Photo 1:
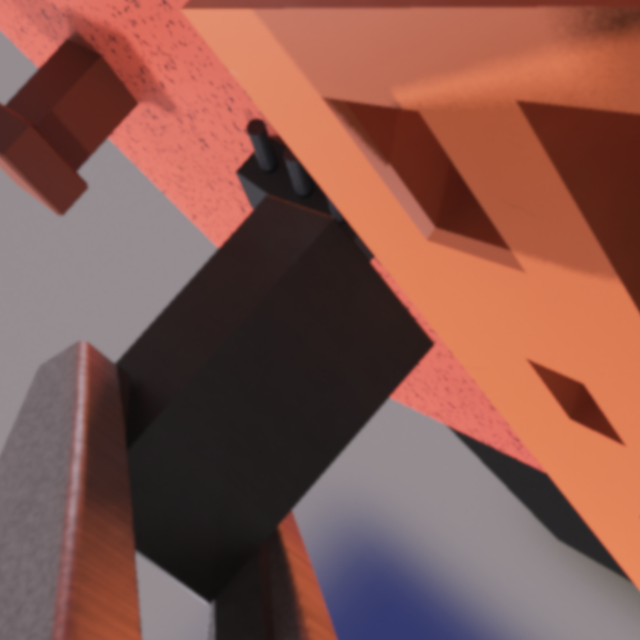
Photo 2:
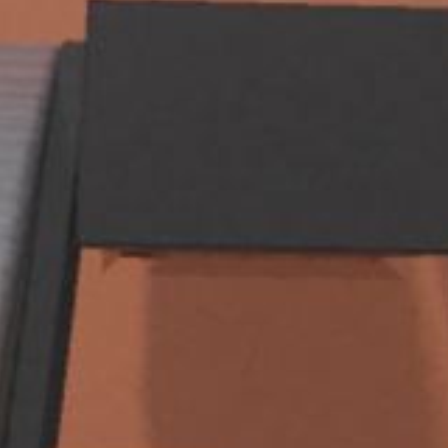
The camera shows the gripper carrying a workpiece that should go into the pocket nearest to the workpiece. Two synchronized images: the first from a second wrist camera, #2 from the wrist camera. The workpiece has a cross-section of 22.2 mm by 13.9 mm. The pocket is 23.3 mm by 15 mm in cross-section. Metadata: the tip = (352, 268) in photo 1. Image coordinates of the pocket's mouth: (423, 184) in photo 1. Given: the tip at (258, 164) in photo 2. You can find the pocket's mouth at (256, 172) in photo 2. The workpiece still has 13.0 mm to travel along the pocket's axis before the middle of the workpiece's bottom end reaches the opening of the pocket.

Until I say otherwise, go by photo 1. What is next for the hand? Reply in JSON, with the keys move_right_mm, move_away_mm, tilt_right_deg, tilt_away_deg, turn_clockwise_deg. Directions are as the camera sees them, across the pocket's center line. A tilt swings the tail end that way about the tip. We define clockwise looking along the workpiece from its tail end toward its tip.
{"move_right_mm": -0.2, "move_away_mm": -0.1, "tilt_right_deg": 0, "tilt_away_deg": 0, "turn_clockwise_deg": 0}
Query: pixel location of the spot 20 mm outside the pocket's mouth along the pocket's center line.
(311, 311)
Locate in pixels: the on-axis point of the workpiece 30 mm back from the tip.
(179, 463)
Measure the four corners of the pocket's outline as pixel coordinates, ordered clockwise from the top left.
(334, 106), (416, 119), (512, 262), (428, 235)
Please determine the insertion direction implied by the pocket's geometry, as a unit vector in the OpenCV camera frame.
[0.66, -0.75, 0.07]
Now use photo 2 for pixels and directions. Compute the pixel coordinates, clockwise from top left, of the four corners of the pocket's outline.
(126, 82), (390, 89), (389, 263), (118, 257)
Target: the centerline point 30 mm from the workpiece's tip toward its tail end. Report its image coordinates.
(272, 137)
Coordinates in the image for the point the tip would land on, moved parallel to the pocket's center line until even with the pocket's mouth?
(254, 173)
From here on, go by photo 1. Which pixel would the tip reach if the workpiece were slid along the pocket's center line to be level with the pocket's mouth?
(424, 185)
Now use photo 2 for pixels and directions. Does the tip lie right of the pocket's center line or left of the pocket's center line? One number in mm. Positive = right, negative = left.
-0.2
